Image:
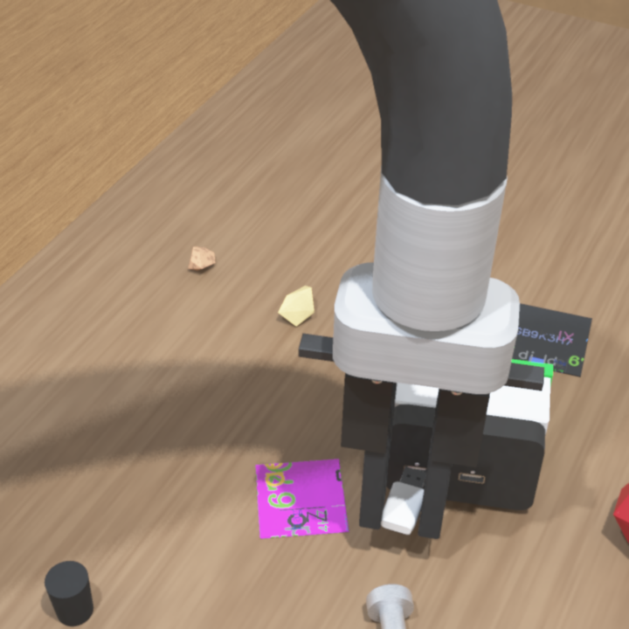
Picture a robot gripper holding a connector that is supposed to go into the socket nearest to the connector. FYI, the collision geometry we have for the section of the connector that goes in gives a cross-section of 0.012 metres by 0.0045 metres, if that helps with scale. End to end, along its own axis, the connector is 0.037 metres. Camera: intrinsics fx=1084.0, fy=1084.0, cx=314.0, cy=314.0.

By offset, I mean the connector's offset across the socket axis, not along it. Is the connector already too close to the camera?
Yes

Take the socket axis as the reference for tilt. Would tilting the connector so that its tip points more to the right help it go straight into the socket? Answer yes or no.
no

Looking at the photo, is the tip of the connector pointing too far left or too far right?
It's pointing too far right.

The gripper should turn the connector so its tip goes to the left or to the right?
So the tip goes to the left.
